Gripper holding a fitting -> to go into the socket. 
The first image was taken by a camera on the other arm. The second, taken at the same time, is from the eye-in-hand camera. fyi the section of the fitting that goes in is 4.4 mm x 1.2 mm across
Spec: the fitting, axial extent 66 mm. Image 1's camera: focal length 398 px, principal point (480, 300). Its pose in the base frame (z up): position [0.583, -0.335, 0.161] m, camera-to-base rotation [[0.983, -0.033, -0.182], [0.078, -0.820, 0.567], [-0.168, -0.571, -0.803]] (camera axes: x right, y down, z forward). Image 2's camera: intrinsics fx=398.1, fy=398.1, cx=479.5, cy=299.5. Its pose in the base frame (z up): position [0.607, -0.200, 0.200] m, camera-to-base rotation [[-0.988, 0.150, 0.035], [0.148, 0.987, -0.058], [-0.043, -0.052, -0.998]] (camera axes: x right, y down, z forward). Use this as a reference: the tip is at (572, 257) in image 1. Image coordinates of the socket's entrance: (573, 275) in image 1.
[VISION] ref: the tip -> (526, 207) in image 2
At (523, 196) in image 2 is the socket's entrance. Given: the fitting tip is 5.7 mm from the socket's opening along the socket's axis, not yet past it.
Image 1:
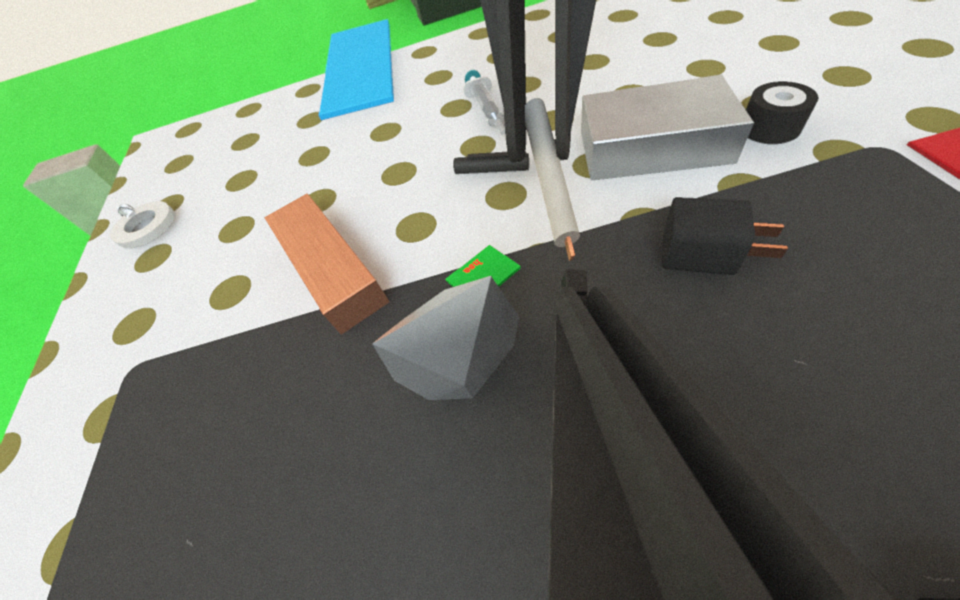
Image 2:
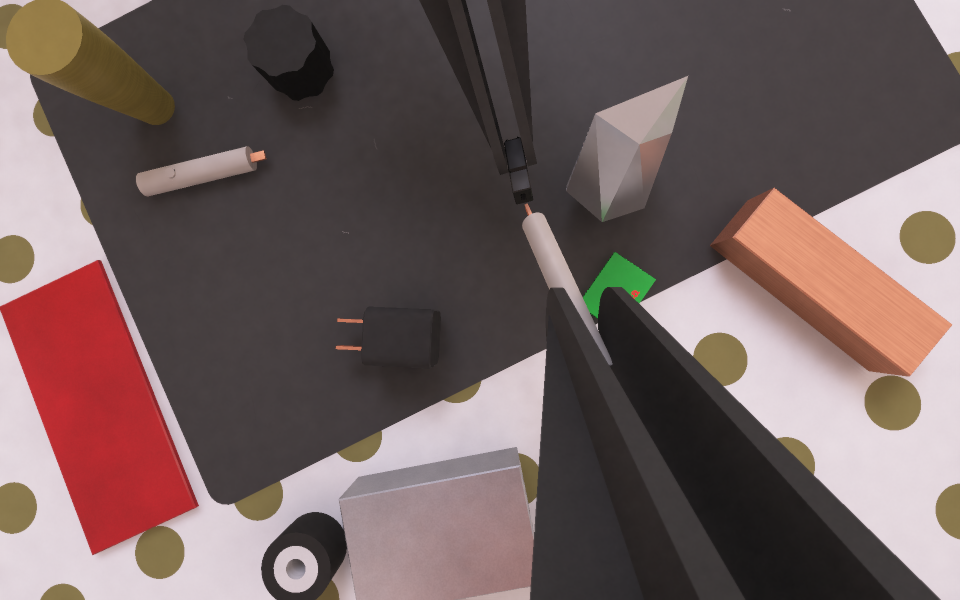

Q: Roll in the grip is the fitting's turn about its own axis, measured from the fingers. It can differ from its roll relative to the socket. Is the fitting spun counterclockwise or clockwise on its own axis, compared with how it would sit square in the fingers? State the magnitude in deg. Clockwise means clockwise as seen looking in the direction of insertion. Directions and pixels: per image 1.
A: Unclear from this view: probably between 0 degrees and 37 degrees counterclockwise. I'd look again from closer, or from another side.
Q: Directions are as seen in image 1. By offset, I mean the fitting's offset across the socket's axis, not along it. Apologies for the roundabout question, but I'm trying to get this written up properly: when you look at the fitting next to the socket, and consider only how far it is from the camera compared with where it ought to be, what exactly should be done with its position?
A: Move it farther from the camera
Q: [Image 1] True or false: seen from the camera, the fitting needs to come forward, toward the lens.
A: False
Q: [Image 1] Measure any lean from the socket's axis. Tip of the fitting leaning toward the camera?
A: No
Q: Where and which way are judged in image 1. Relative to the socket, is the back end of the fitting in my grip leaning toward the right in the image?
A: No
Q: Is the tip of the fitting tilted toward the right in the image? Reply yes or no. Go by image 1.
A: yes
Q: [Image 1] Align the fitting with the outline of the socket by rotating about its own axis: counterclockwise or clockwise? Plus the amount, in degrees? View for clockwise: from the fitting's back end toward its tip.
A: Hard to tell from this view: probably between 18 degrees clockwise and 19 degrees counterclockwise. A closer look or another angle would help.
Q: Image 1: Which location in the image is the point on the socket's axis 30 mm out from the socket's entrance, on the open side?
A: (569, 204)
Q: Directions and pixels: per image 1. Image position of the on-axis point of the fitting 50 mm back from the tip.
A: (542, 141)
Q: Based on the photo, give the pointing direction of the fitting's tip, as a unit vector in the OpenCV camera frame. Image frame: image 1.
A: [0.17, 0.94, -0.30]
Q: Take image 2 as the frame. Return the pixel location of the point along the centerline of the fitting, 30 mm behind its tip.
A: (556, 274)
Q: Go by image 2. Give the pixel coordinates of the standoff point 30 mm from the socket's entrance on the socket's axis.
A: (536, 269)
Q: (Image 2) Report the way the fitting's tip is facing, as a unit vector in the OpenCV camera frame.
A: [-0.31, -0.87, 0.39]
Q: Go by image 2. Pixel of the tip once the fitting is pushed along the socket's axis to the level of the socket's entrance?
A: (524, 193)
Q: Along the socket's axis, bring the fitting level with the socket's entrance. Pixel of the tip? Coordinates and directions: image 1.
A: (572, 272)
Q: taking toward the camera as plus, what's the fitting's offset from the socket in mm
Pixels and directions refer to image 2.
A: +2.4 mm
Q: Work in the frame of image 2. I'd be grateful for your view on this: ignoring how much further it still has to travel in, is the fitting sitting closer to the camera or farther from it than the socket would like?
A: closer
